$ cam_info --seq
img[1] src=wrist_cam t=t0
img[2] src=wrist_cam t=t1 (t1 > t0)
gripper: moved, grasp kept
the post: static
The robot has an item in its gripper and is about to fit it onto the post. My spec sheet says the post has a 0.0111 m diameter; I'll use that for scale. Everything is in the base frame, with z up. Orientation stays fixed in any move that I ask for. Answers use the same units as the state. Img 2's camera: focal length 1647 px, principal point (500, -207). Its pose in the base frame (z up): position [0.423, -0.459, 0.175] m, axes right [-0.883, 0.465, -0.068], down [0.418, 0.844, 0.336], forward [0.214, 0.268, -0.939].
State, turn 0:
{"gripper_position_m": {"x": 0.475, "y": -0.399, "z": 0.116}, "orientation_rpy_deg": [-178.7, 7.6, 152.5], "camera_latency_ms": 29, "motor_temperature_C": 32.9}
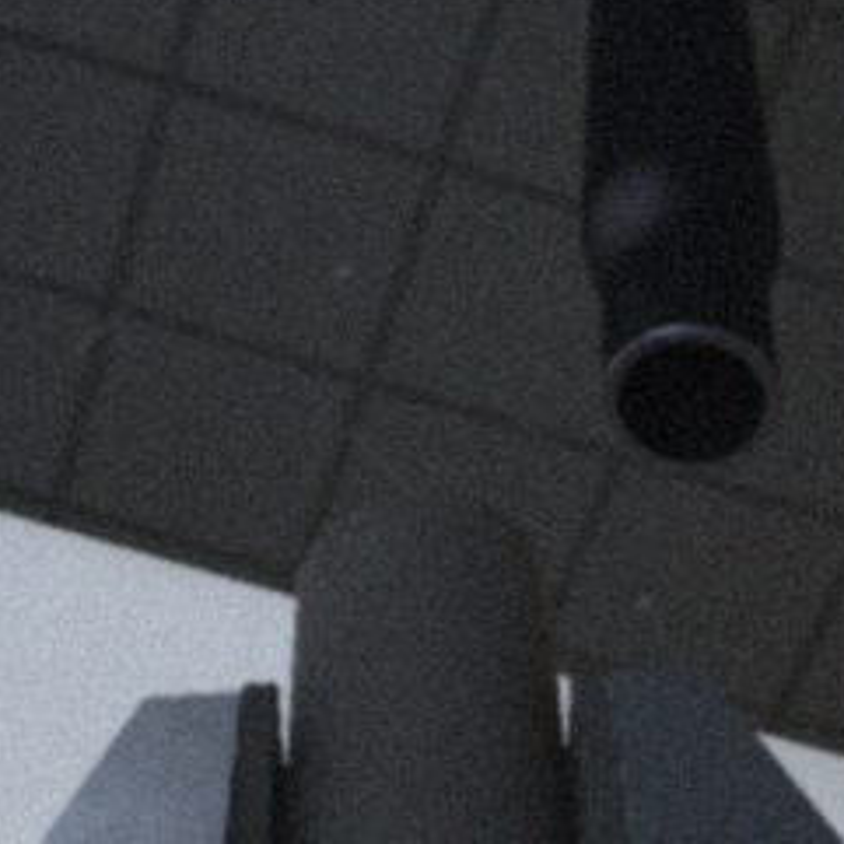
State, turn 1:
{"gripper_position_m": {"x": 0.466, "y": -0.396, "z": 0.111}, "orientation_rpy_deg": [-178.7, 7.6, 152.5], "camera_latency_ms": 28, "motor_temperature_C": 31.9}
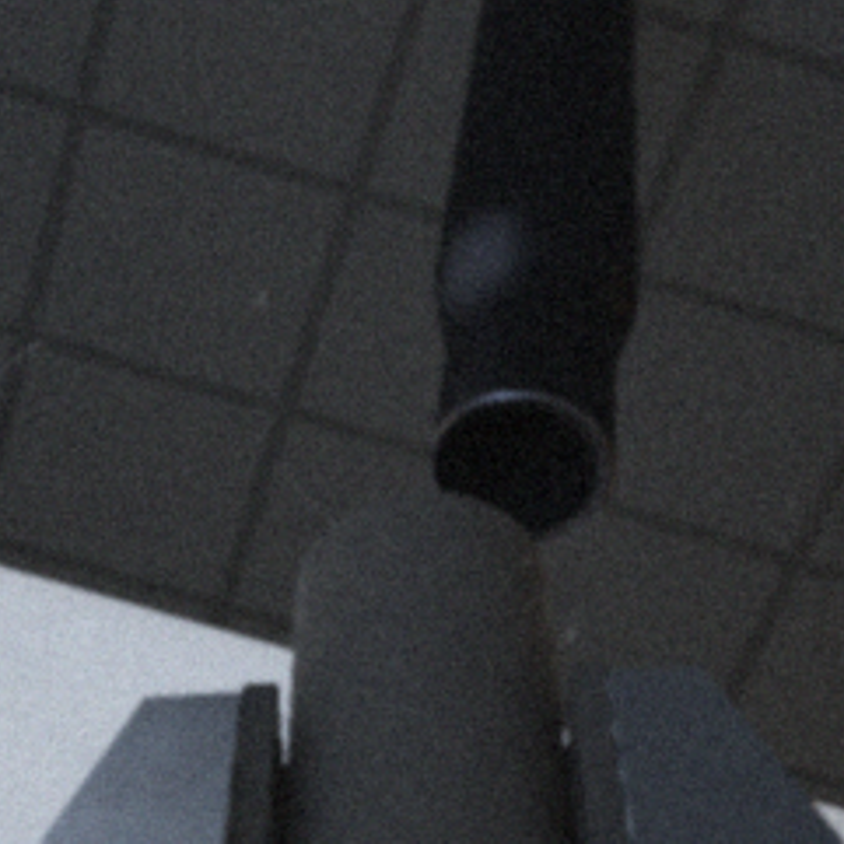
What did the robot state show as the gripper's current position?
{"x": 0.466, "y": -0.396, "z": 0.111}
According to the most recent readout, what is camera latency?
28 ms
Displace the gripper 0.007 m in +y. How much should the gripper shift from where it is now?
{"x": 0.000, "y": 0.007, "z": 0.000}
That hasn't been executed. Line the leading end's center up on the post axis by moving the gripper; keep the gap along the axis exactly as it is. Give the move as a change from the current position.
{"x": -0.008, "y": -0.002, "z": 0.000}
